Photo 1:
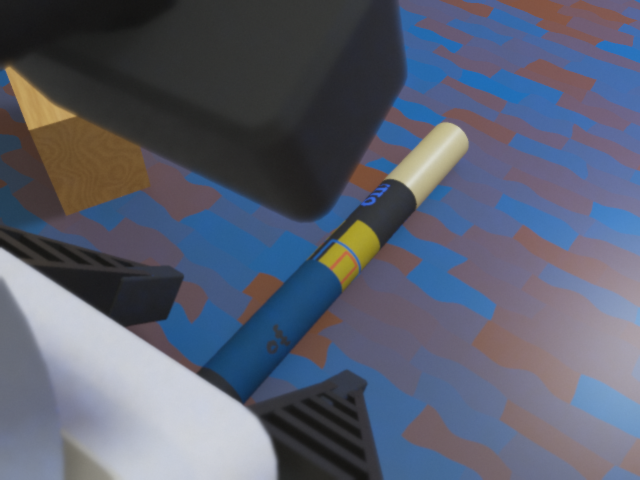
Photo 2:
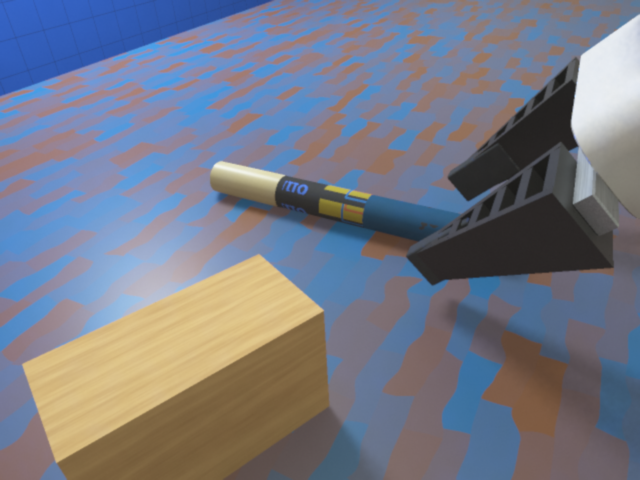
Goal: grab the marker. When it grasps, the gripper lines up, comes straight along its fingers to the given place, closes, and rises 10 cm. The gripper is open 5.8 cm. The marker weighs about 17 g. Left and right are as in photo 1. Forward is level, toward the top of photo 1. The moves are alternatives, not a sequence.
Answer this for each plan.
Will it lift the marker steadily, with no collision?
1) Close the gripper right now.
Yes
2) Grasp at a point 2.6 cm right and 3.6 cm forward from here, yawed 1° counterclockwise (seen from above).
Yes
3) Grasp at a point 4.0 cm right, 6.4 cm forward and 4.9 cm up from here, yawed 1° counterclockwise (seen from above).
No
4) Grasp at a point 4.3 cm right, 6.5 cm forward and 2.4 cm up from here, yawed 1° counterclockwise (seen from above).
No
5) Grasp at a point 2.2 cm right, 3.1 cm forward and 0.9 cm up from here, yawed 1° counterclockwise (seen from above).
No
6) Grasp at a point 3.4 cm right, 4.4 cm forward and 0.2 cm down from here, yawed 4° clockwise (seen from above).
Yes
